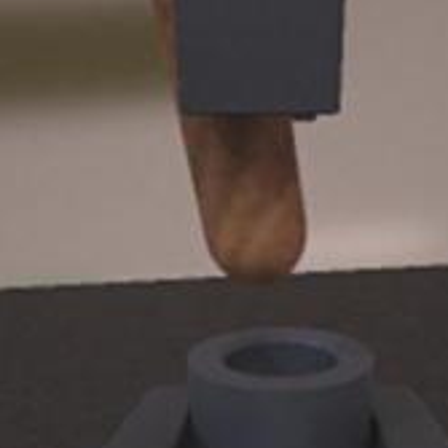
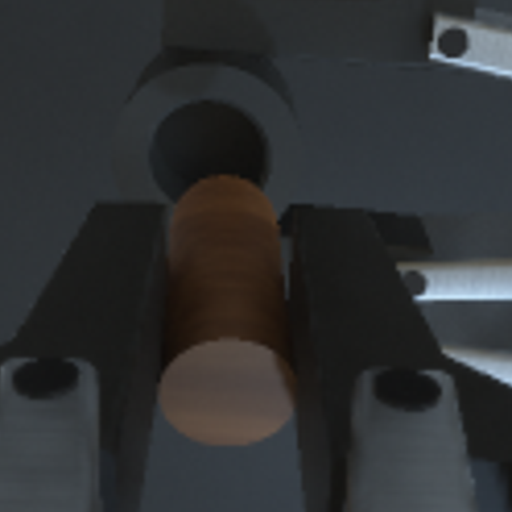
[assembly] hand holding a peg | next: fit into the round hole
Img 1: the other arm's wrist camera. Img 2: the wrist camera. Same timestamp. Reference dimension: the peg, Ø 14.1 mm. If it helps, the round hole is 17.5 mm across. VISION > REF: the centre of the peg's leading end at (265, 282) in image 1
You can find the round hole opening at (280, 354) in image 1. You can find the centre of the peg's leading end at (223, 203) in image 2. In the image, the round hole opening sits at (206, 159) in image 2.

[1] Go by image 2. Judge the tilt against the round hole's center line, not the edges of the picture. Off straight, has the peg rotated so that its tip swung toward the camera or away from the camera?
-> Toward the camera
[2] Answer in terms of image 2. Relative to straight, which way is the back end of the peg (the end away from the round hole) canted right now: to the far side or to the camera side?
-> Far side
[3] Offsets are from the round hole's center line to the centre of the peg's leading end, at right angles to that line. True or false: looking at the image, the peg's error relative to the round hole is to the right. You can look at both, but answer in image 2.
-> True
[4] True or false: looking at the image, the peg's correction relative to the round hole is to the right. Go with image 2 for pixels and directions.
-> False
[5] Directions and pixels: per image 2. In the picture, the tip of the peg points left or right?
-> left
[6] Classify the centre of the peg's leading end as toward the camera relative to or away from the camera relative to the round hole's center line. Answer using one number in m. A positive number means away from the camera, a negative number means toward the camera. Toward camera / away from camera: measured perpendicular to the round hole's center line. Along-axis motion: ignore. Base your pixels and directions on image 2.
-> +0.002
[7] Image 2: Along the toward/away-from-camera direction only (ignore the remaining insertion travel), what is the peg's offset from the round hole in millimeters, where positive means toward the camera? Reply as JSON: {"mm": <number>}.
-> {"mm": -2}
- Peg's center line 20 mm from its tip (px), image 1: (237, 129)
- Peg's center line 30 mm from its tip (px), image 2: (227, 341)
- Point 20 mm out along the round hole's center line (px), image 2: (201, 207)
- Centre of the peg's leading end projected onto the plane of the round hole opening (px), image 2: (224, 175)
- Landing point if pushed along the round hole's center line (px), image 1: (266, 360)
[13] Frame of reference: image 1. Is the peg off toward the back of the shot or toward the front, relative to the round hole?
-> Toward the front
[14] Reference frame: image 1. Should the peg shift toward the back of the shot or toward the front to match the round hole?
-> Toward the back
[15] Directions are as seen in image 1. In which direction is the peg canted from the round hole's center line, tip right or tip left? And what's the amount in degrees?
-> Right, 10°
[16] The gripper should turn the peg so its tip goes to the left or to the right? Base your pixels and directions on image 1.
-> So the tip goes to the left.
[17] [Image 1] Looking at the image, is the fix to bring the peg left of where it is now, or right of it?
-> The fix is to bring it right.
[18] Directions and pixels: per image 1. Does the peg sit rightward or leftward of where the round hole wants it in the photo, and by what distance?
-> Leftward, 2 mm
